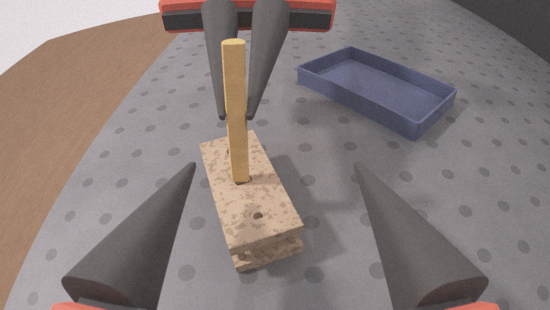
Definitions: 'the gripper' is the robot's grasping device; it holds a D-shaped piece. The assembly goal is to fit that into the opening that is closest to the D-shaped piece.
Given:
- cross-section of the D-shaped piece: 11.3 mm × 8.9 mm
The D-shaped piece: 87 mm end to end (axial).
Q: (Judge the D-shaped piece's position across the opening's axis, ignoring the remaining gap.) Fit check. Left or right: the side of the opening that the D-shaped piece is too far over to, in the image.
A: Left

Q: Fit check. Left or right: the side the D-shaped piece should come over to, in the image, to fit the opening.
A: Right

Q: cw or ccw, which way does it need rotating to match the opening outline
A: ccw

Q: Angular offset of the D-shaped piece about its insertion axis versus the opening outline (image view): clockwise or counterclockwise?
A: clockwise

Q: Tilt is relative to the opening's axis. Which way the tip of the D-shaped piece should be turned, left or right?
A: It should be turned to the right.
